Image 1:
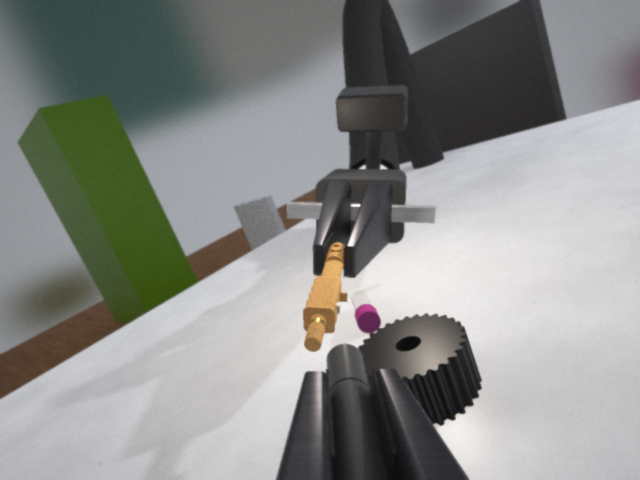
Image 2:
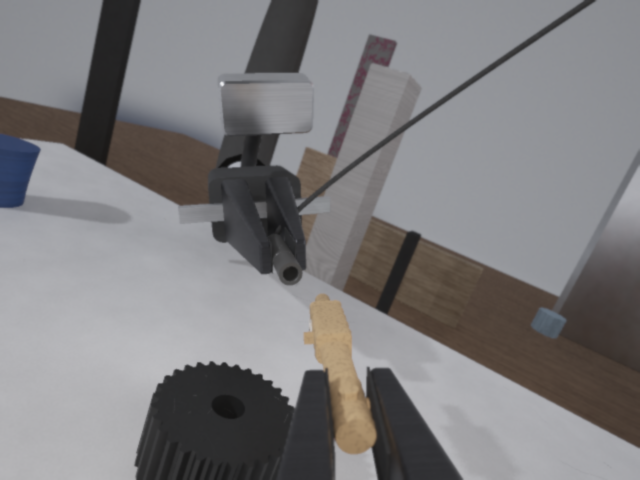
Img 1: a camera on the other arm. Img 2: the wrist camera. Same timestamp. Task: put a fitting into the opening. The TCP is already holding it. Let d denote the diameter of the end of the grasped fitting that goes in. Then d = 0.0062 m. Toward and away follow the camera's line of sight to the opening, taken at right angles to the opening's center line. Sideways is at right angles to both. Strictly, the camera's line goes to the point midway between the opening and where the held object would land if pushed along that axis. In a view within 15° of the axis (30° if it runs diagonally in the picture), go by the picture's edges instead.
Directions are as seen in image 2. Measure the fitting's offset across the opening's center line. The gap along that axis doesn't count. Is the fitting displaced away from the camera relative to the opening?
Yes
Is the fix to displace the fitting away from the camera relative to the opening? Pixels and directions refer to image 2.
No
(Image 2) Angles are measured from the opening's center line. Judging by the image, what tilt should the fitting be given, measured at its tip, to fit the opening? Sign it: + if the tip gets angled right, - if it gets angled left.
-7°
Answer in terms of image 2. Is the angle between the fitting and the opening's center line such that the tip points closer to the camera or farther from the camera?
farther
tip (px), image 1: [312, 344]
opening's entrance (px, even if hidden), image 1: [344, 359]
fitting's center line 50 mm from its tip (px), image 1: [330, 279]
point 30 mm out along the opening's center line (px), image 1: [337, 313]
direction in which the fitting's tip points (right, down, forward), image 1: [-0.15, 0.37, -0.92]
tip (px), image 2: [322, 300]
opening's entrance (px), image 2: [290, 274]
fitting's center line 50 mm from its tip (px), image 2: [337, 360]
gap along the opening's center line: 0.0181 m
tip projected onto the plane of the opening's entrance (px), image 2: [311, 283]
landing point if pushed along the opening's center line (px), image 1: [312, 377]
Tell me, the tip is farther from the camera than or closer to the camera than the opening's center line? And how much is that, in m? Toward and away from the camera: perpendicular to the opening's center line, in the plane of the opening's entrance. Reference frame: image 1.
farther, 0.0053 m
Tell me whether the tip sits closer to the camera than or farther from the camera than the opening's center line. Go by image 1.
farther
